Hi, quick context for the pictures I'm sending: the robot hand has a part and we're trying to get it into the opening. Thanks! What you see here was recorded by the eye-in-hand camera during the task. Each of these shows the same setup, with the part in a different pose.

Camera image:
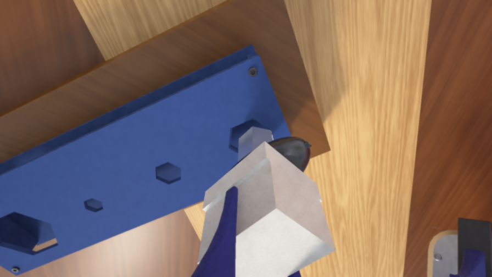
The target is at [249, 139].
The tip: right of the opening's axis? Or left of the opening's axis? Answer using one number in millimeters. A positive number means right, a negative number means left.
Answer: 3.5

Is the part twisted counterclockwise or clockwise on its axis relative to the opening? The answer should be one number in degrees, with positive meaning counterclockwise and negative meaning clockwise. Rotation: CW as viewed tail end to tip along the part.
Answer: 23

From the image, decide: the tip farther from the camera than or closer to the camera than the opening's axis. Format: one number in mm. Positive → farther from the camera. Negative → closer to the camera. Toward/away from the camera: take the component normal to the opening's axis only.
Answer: -0.7
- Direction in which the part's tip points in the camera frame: [0.00, -0.54, 0.84]

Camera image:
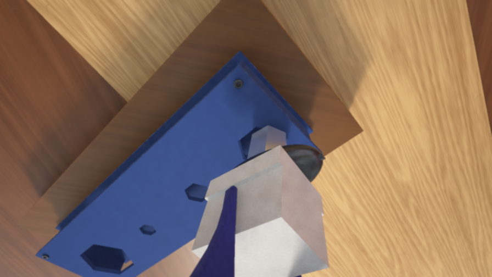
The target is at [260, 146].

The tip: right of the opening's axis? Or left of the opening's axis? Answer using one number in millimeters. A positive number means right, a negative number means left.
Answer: 5.0

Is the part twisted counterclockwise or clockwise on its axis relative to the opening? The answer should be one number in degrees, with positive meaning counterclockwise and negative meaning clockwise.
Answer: -5

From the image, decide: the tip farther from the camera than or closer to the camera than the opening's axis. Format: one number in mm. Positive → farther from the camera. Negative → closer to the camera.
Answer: -3.7
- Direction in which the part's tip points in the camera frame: [0.13, -0.56, 0.82]

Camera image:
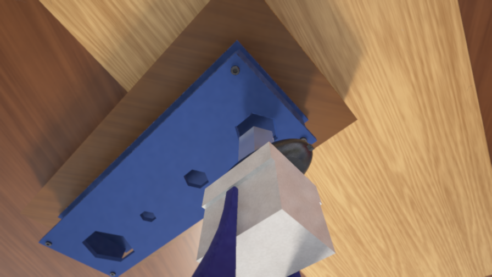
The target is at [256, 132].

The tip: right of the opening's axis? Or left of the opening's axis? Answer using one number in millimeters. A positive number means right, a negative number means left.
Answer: 0.0

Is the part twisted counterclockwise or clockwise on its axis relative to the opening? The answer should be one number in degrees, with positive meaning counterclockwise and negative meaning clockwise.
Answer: 0

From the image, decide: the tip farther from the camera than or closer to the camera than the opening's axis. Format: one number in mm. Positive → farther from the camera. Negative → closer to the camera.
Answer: 0.0
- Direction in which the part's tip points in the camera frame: [0.00, -0.54, 0.84]

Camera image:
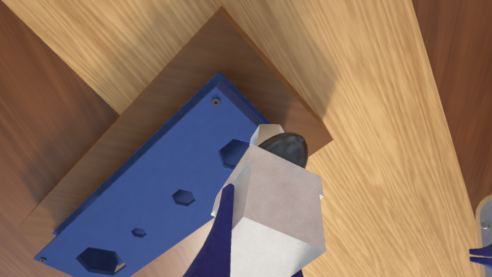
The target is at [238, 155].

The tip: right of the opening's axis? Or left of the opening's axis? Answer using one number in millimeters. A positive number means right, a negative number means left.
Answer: 17.7

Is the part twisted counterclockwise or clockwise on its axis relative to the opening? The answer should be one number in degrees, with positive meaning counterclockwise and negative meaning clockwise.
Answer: 21

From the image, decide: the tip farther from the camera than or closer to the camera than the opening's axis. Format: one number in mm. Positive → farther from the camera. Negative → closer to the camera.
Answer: -18.8
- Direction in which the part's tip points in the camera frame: [0.13, -0.59, 0.79]

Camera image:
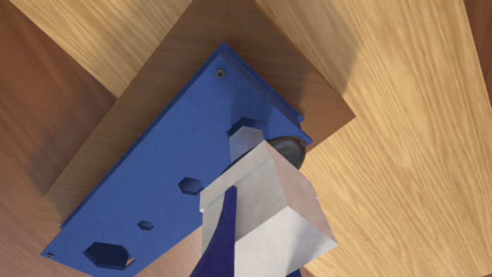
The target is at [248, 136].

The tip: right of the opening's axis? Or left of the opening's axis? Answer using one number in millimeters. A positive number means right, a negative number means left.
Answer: -0.8

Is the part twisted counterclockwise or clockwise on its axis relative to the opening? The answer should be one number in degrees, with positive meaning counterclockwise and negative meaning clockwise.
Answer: -3

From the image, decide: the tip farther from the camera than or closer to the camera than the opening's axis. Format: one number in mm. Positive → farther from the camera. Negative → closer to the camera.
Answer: 0.9
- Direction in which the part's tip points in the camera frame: [-0.11, -0.54, 0.84]

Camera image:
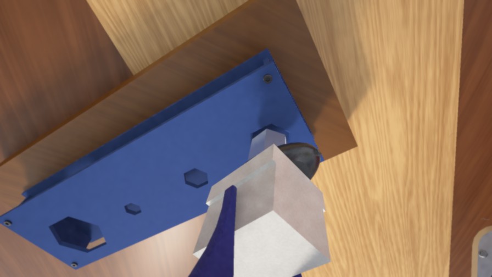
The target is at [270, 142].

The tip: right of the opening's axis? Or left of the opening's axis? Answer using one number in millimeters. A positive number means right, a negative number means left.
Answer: -0.2

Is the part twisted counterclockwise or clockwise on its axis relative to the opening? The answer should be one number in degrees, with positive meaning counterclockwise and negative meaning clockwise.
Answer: 14

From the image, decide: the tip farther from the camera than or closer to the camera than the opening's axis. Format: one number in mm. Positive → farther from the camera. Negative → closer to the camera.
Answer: -3.3
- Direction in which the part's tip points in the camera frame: [0.13, -0.52, 0.84]

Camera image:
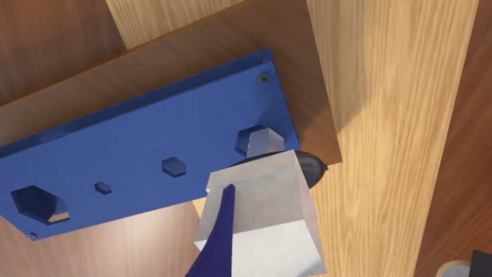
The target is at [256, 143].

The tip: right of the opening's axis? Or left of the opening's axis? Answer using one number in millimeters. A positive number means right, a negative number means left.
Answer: 4.9

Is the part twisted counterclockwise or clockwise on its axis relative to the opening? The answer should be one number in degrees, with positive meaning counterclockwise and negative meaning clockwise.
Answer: 2

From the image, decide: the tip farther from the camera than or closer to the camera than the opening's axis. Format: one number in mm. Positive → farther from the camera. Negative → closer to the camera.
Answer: -1.8
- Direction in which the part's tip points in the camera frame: [0.08, -0.54, 0.84]

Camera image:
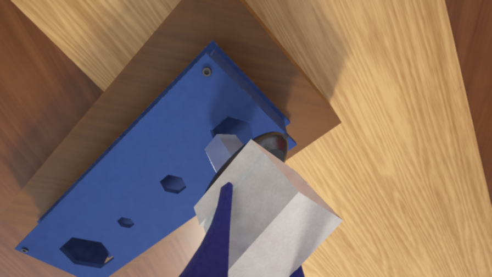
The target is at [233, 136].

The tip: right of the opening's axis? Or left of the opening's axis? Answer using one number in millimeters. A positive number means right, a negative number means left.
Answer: -4.6

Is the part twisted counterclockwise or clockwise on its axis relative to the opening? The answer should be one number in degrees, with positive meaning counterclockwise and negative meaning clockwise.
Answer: 3

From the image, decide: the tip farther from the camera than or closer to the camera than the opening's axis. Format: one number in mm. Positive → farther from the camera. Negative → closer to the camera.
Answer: 4.2
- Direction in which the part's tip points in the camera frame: [-0.37, -0.44, 0.82]
